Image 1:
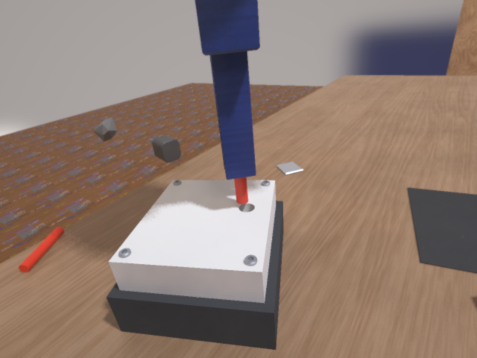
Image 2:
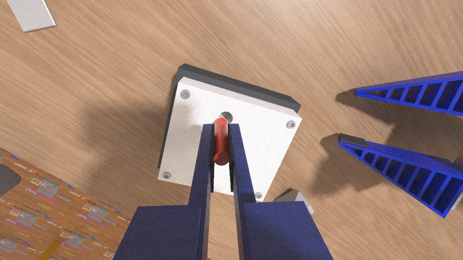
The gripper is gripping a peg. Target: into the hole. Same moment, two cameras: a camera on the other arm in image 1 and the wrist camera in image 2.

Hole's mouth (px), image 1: (246, 207)
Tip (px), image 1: (242, 201)
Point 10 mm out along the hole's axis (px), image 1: (245, 192)
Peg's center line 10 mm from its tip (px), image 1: (240, 185)
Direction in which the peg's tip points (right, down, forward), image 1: [0.09, 0.88, 0.46]
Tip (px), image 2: (221, 123)
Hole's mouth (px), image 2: (225, 118)
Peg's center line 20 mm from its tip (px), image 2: (221, 137)
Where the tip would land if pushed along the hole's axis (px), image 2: (221, 121)
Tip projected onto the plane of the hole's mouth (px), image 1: (242, 205)

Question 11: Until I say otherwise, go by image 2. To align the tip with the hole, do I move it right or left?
Right

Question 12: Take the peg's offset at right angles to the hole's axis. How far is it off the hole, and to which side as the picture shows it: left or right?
3 mm to the left

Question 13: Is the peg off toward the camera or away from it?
away

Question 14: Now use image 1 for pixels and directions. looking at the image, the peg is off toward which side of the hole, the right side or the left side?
the left side

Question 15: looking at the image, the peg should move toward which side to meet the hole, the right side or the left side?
the right side
